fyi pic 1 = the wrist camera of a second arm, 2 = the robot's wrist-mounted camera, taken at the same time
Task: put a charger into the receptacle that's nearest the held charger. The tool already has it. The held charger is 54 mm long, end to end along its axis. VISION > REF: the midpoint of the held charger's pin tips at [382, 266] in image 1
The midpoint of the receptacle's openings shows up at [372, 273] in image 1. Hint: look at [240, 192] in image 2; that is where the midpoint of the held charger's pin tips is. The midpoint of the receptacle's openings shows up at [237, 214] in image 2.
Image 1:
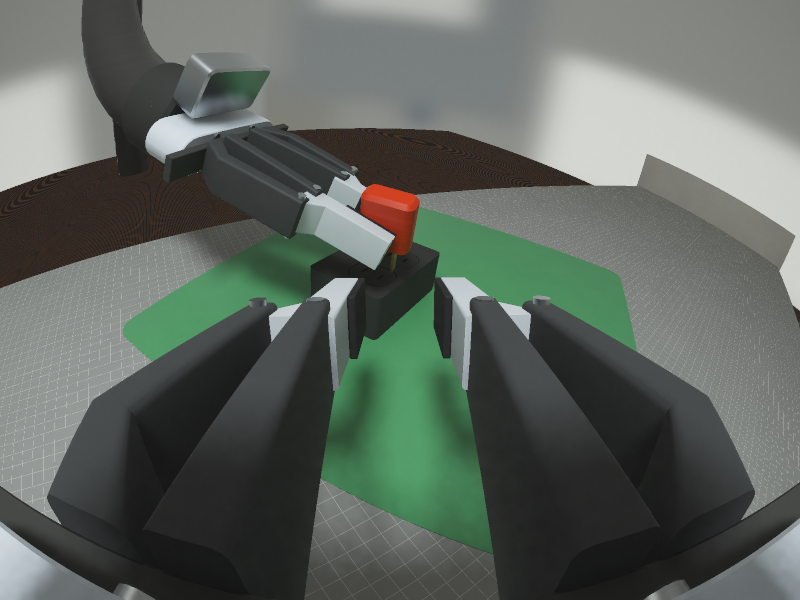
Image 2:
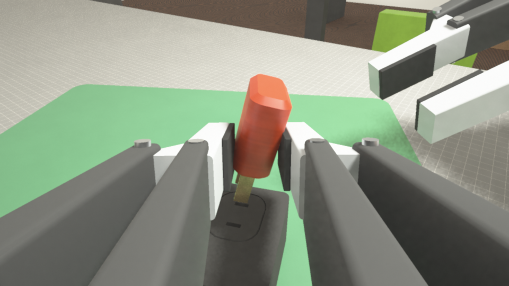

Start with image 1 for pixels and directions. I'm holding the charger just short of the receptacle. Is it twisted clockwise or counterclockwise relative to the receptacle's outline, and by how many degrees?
Counterclockwise, 15 degrees.
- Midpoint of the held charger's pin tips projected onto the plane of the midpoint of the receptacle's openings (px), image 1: [381, 277]
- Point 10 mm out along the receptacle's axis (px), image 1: [373, 259]
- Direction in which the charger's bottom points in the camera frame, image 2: [-0.24, 0.84, 0.48]
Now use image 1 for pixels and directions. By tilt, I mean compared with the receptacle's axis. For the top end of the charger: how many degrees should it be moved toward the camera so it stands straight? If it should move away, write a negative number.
-15°
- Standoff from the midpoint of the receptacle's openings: 7.6 mm
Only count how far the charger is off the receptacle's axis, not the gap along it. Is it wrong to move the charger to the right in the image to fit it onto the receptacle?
Yes
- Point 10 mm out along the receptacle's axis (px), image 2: [236, 198]
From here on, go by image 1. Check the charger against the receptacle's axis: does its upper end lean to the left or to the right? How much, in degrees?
0 degrees
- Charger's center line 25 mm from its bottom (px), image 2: [253, 148]
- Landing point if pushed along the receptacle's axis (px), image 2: [241, 204]
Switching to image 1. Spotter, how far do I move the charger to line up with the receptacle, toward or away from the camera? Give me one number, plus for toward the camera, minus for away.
-3.3 mm
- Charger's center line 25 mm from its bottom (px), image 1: [386, 235]
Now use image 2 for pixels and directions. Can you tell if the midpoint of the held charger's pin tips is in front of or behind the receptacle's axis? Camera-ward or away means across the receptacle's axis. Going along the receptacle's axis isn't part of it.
Behind
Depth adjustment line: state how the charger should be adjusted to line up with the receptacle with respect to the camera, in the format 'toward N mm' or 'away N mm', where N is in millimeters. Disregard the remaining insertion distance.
toward 6.5 mm
